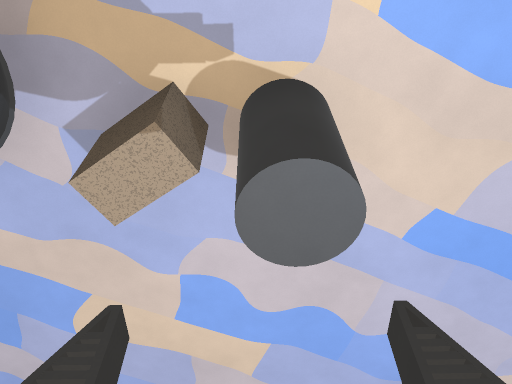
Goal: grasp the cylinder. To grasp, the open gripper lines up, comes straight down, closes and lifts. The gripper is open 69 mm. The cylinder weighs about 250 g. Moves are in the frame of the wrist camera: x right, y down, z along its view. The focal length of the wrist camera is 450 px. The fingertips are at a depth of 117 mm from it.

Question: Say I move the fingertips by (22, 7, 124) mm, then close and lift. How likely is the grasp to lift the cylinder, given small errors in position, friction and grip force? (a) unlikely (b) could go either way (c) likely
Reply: a
